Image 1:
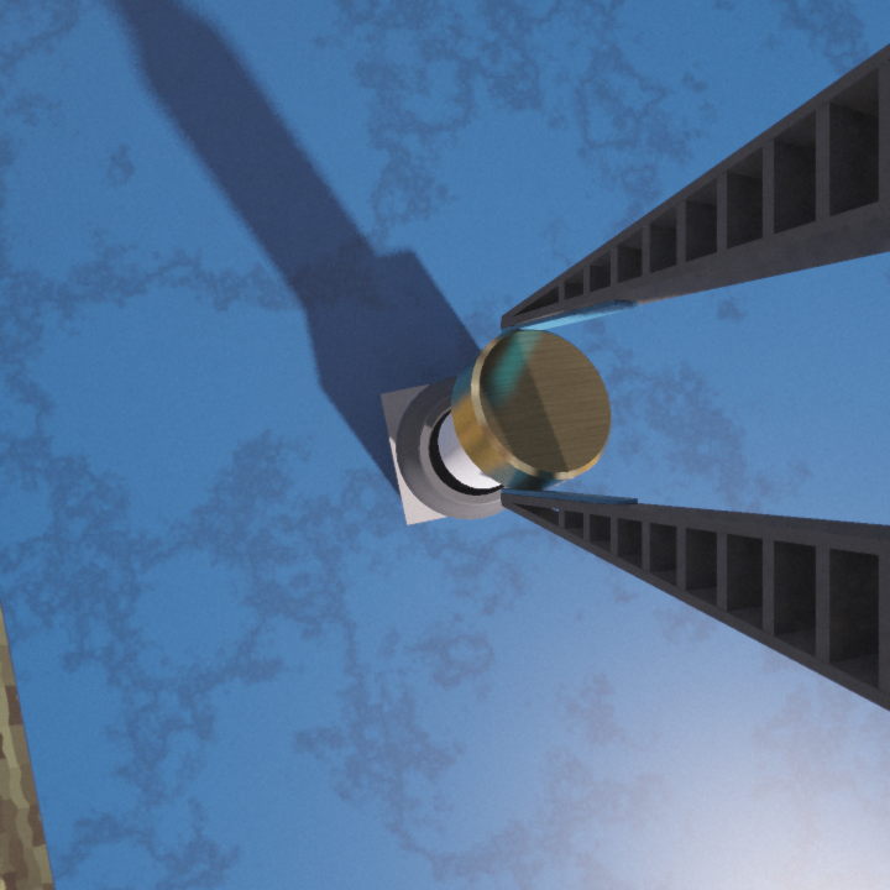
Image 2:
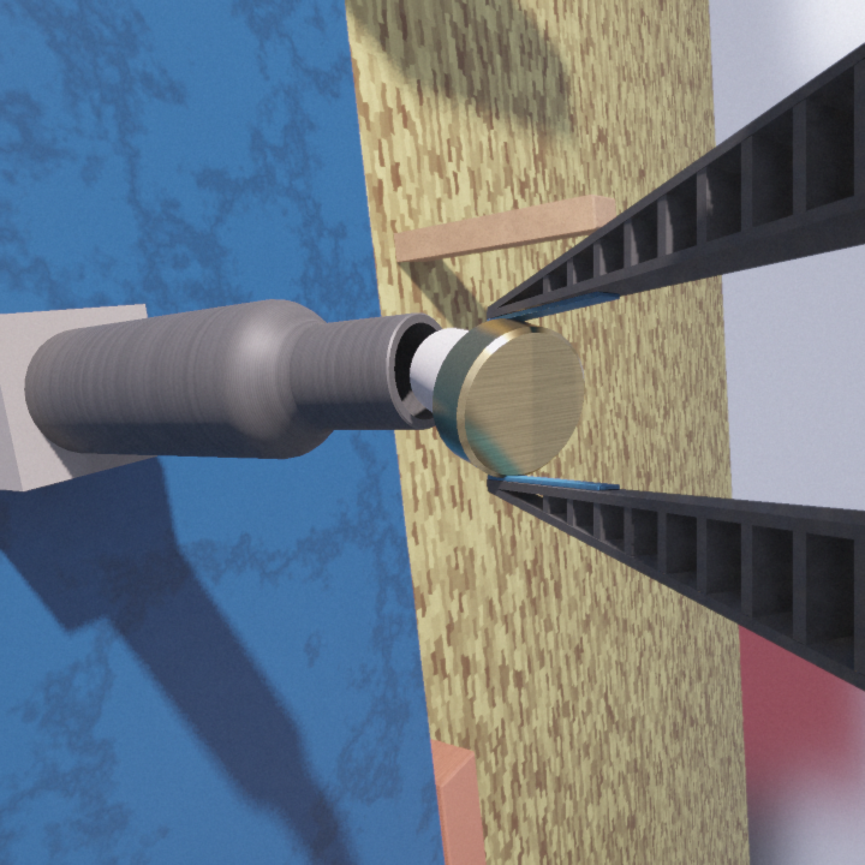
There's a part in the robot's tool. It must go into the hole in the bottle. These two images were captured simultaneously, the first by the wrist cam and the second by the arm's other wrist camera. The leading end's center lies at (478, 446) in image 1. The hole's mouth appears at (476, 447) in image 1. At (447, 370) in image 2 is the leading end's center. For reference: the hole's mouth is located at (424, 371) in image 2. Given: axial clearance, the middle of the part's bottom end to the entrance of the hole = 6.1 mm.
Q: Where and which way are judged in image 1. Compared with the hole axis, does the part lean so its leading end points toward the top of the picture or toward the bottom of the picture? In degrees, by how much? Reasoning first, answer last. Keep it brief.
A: Leading end at (478, 446)
20 mm back along its center line: (524, 415)
If it were straight, that would be at (484, 446)
The difference has a component of 31.6 px toward the top of the picture
At about 5.37 px/mm, that's 31.6 / 5.37 = 5.9 mm
Its back end leans asin(5.9 / 20) = 17° that way, so its leading end points toward the bottom of the picture
Final answer: down, 17°
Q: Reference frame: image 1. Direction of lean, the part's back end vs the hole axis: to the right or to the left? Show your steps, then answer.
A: Leading end at (478, 446)
20 mm back along its center line: (524, 415)
If it were straight, that would be at (484, 446)
The difference has a component of 41.2 px to the right
At about 5.37 px/mm, that's 41.2 / 5.37 = 7.7 mm
Its back end leans asin(7.7 / 20) = 23° that way, so its leading end points to the left
Final answer: right
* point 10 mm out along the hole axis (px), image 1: (479, 447)
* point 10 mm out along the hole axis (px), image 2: (462, 369)
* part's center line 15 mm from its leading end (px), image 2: (486, 387)
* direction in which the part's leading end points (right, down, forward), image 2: [-0.49, -0.29, 0.82]
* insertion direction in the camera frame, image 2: [-0.82, 0.00, 0.58]
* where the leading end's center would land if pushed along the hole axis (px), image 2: (424, 372)
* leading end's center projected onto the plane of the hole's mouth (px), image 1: (476, 446)
